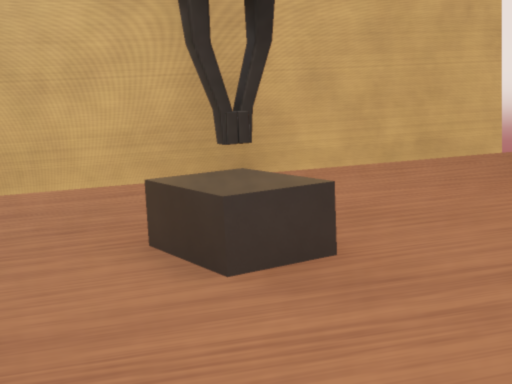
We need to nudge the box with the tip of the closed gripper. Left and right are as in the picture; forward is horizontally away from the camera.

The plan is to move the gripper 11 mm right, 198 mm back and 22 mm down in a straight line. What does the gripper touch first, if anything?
The box
